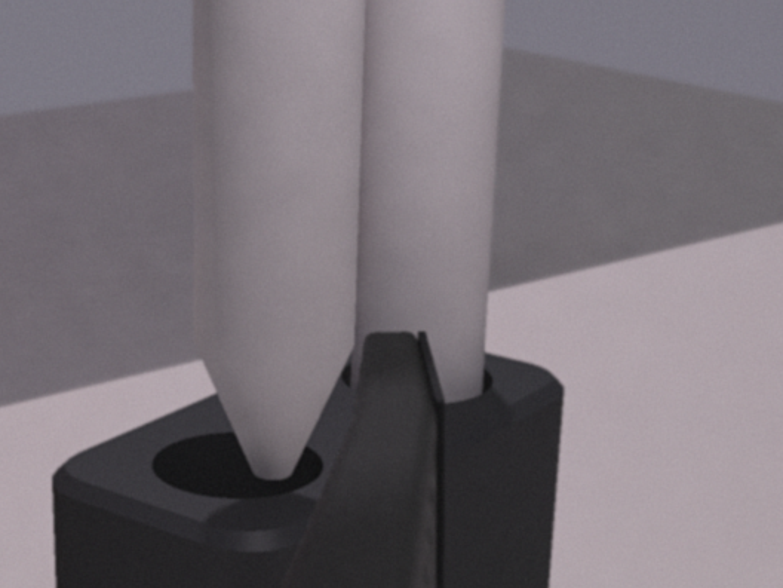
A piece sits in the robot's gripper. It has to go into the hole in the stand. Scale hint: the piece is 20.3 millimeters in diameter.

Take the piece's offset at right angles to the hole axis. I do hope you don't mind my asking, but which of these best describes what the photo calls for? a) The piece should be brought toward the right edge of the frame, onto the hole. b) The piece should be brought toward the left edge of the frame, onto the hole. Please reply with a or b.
b

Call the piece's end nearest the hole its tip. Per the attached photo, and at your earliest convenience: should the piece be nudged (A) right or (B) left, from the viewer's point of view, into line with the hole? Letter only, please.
B

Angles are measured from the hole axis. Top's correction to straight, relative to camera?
2° away from the camera.

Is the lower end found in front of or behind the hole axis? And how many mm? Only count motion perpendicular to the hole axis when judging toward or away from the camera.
9.2 mm in front

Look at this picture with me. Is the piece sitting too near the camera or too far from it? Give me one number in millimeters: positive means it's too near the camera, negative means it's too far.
+9.2 mm
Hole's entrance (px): (237, 464)
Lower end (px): (272, 471)
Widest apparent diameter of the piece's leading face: 39 px
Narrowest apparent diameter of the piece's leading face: 16 px
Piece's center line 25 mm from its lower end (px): (275, 290)
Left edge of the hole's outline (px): (151, 463)
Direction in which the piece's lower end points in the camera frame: [0.00, 0.92, 0.40]
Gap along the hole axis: 2.8 mm
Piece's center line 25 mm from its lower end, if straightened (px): (275, 288)
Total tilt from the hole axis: 2 deg
